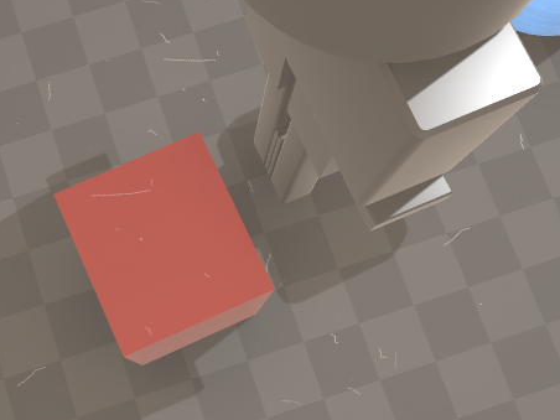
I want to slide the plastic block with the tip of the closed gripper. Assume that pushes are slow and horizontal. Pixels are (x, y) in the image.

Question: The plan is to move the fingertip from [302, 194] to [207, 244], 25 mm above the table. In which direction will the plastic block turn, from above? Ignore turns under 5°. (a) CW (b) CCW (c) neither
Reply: c
